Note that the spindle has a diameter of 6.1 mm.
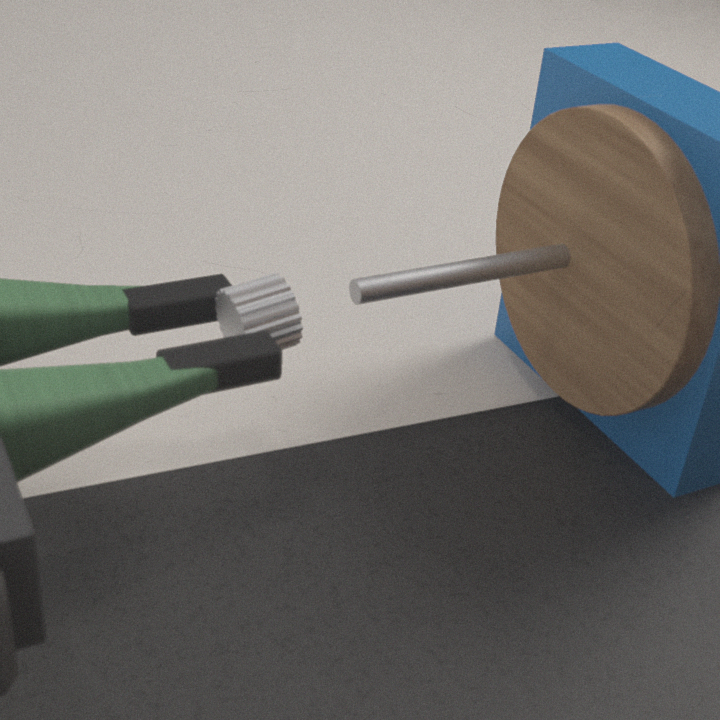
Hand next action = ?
Swing the gripped dial's back end 7.1° toward the top of the picture, pivoting on its leading end. Shift the gripped dial 1.1 mm toward the top of the picture and 0.6 mm to the near side. Then push it straight on.
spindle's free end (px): [354, 291]
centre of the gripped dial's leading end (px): [285, 309]
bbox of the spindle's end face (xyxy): [349, 278, 360, 304]
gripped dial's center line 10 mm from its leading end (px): [244, 322]
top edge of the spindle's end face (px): [352, 278]
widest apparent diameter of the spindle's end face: 26 px
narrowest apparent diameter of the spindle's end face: 11 px
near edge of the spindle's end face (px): [360, 290]
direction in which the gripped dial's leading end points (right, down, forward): [0.86, -0.30, 0.41]
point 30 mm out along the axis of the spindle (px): [232, 313]
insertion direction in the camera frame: [0.89, -0.18, 0.41]
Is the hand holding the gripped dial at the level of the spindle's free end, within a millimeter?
no
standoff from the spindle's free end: 17.3 mm
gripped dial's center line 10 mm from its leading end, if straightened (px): [243, 316]
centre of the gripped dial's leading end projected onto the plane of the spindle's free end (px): [354, 297]
